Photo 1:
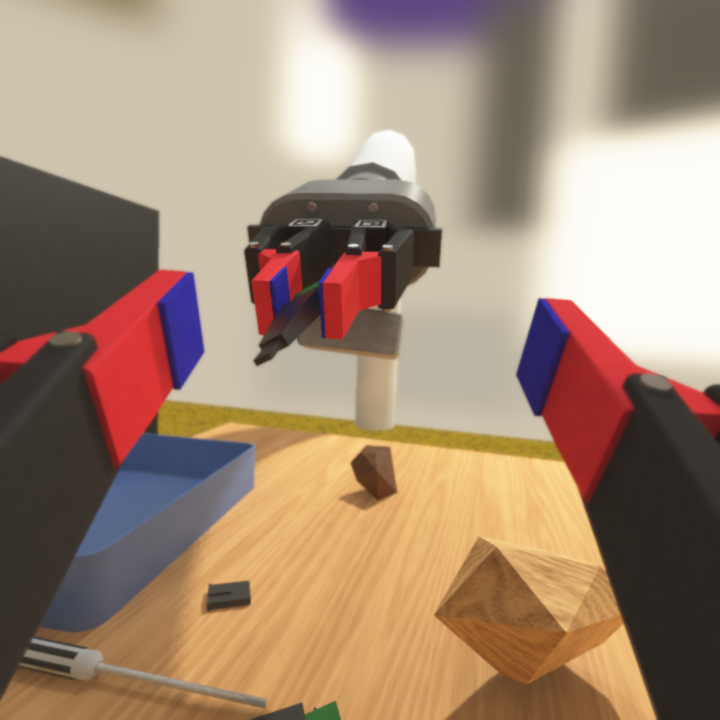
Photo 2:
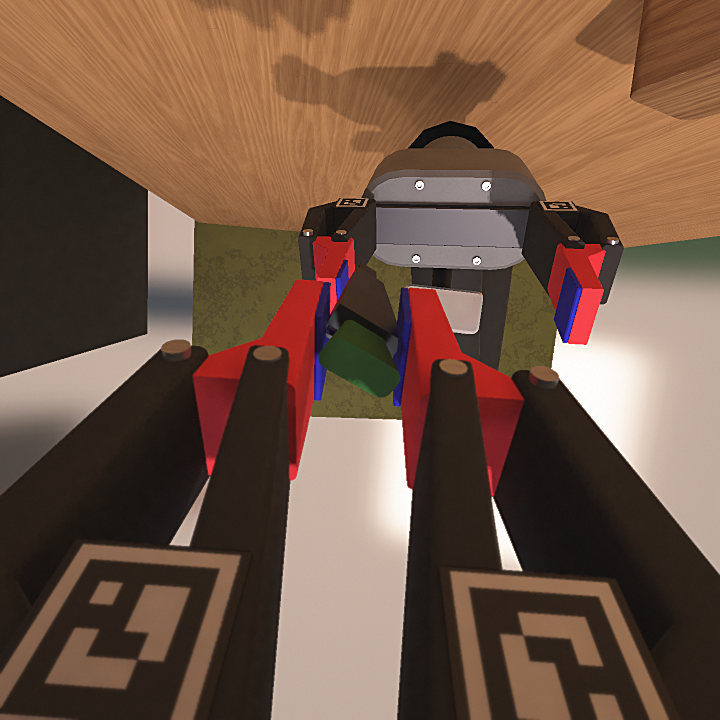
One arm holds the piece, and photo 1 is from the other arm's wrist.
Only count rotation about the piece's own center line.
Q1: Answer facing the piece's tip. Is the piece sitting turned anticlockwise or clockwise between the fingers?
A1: Anticlockwise

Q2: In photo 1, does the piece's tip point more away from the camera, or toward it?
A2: Toward

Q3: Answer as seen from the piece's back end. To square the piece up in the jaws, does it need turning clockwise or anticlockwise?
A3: Anticlockwise

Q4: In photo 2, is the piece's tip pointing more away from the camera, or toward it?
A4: Away
